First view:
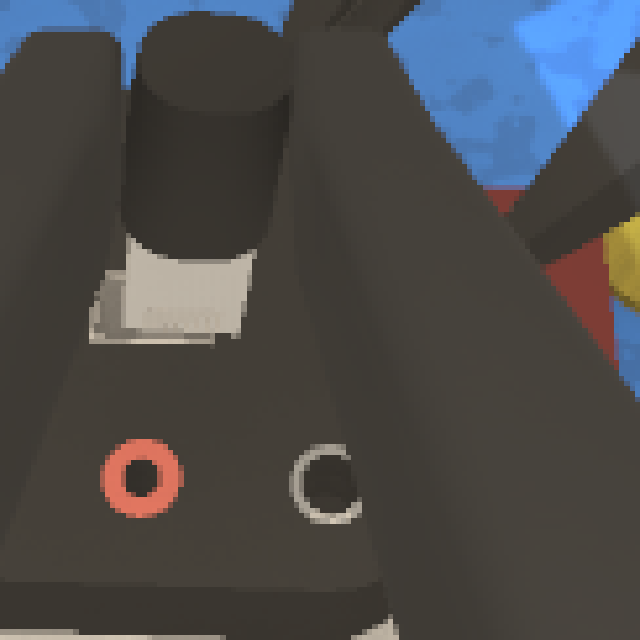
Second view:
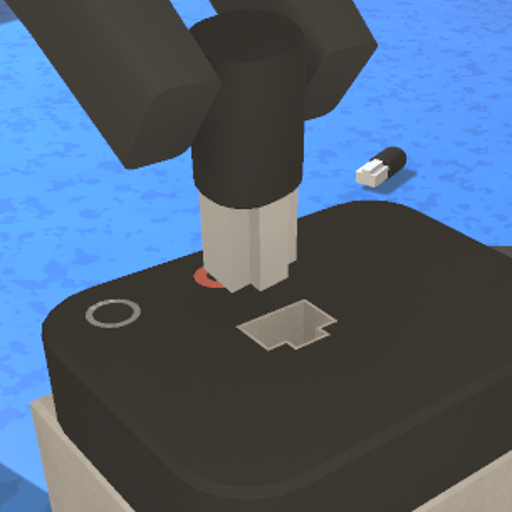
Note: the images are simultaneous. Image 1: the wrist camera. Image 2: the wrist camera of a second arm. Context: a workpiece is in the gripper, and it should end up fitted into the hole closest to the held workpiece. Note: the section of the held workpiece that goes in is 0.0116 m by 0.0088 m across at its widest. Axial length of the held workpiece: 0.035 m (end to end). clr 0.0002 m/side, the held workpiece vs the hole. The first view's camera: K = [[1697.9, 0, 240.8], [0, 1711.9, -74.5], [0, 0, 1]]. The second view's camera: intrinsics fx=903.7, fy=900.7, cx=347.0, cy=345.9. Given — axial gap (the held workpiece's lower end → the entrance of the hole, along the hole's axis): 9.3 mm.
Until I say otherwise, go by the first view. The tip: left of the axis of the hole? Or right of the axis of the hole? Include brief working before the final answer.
Tip at (181,305), hole at (153,308)
Gap along the axis ≈ 9.3 mm
Pushed straight in, it lands at (183,345)
Its miss has a component of 27.1 px right
Scale that way ≈ 9.48 px/mm
Offset = 27.1 / 9.48 = 2.9 mm
=> Right
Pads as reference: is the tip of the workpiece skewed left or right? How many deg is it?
6 degrees left
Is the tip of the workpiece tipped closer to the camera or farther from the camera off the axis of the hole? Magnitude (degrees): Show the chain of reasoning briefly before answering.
Tip at (181,305)
30 mm back along its center line: (210,103)
If it were straight, that would be at (171,147)
The difference has a component of 44.0 px farther from the camera
At about 9.76 px/mm, that's 44.0 / 9.76 = 4.5 mm
Its rear end leans asin(4.5 / 30) = 9° that way, so its tip points closer to the camera
=> 9 degrees closer
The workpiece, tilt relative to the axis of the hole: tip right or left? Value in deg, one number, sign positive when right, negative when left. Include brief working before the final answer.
Tip at (181,305)
30 mm back along its center line: (210,103)
If it were straight, that would be at (171,147)
The difference has a component of 42.4 px right
At about 11.37 px/mm, that's 42.4 / 11.37 = 3.7 mm
Its rear end leans asin(3.7 / 30) = 7° that way, so its tip points left
=> -7
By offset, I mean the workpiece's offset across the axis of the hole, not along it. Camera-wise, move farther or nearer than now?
Farther
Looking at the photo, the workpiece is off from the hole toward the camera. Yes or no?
Yes
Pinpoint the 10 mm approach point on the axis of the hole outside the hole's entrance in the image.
(149,263)
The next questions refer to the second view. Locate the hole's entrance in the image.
(287,323)
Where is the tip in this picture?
(250,265)
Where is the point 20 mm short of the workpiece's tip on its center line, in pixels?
(248,147)
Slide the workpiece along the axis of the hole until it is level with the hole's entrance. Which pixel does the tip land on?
(252,319)
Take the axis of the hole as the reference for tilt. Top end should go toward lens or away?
away
